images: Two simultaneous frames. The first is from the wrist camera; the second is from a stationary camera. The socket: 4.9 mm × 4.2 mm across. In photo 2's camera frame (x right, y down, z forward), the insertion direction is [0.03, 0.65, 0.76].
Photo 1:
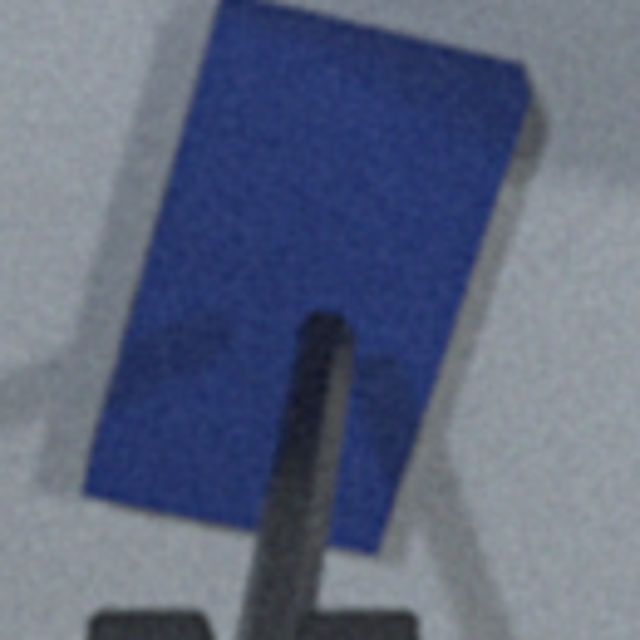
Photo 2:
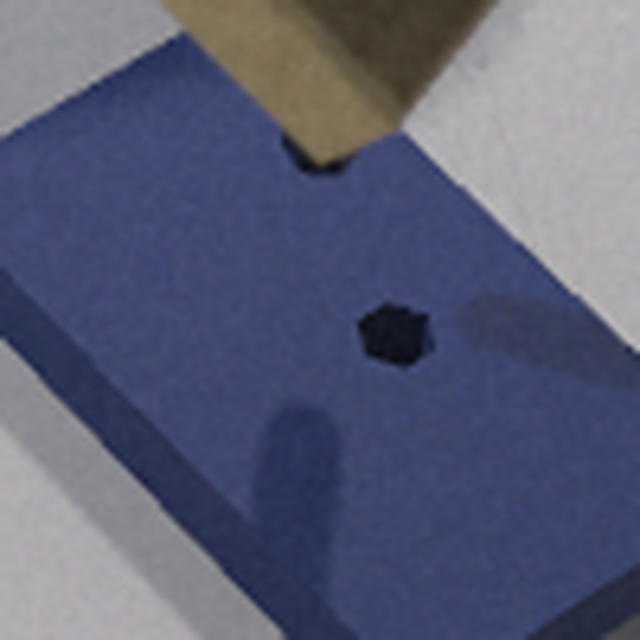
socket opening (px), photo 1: [323, 334]
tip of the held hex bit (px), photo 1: [327, 336]
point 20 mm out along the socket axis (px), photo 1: [327, 473]
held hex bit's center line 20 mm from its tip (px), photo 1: [304, 466]
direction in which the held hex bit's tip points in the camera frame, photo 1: [-0.01, -0.21, 0.98]
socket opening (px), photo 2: [396, 335]
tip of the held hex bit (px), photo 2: [322, 149]
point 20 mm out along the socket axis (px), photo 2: [439, 121]
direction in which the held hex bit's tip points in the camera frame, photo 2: [0.16, 0.63, 0.76]
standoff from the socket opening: 12.0 mm
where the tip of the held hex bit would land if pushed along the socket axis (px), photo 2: [300, 275]
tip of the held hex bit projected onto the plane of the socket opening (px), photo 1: [325, 261]

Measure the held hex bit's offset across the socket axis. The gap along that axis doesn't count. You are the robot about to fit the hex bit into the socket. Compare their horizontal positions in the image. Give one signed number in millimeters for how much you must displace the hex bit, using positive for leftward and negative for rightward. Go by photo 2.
-6.0 mm

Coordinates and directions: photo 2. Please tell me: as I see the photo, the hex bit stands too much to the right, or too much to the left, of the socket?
Too much to the left

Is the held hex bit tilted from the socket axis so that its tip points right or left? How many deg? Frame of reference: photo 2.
Can't tell exactly from this view: somewhere between 3° left and 29° right. I'd look again from closer, or from another side.

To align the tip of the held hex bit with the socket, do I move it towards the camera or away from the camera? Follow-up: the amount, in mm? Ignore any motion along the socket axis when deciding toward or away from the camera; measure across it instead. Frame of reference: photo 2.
3.0 mm towards

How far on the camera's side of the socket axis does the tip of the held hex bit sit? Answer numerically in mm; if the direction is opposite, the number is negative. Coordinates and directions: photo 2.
-3.0

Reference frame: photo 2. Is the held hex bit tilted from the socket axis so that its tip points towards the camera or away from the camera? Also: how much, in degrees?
Can't tell exactly from this view: somewhere between 24° towards and 8° away. I'd look again from closer, or from another side.

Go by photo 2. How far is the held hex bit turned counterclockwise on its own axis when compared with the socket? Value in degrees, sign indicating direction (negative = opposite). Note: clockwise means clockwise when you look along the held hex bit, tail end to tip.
17
